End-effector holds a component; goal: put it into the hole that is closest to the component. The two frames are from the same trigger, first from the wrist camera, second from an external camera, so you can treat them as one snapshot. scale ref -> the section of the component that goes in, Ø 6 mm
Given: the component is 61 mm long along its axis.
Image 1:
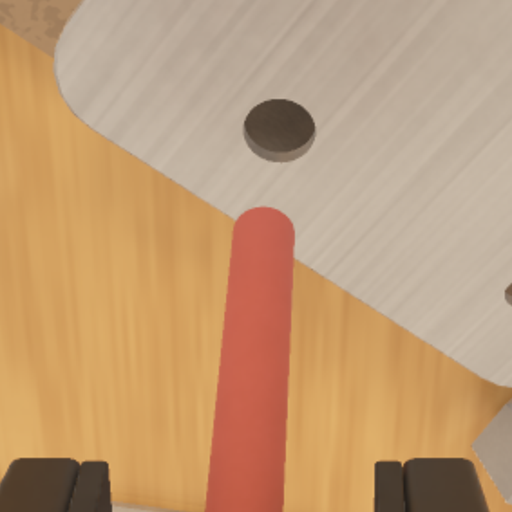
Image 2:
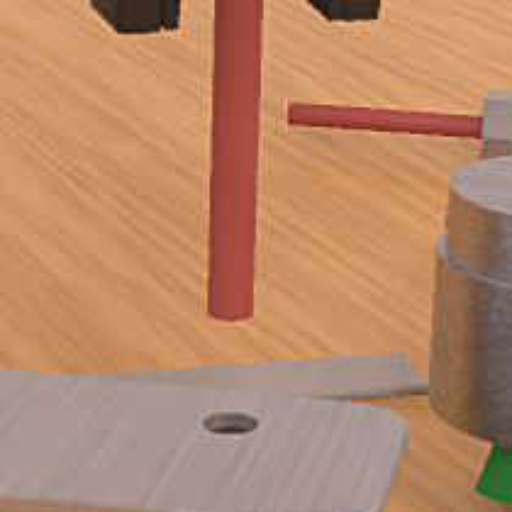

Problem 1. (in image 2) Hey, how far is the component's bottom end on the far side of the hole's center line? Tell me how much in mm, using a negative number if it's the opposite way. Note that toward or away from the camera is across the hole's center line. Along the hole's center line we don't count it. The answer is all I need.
3.2
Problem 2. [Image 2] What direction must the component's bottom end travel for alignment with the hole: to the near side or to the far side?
near side
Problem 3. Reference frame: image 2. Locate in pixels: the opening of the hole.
(230, 423)
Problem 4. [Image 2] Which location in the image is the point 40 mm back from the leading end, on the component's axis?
(238, 15)
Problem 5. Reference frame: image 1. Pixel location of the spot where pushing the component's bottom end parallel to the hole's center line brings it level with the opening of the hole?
(269, 156)
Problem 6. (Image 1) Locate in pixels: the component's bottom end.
(263, 233)
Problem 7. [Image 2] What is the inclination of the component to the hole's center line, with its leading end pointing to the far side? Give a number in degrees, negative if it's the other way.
1.4
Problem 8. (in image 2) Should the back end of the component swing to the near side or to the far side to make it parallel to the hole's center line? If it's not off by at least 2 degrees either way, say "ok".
ok
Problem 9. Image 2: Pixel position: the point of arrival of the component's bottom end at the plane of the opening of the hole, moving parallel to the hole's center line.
(228, 414)
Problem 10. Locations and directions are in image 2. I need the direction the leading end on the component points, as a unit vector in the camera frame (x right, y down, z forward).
[-0.09, 0.93, 0.36]
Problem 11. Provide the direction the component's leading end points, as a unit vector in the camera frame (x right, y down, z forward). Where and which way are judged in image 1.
[0.00, -0.61, 0.79]
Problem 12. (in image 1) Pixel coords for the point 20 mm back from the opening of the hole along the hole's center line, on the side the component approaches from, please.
(272, 238)
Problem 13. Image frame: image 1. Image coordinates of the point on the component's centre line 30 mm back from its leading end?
(250, 426)
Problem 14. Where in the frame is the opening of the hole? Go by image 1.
(279, 131)
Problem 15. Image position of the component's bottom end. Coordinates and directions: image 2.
(230, 313)
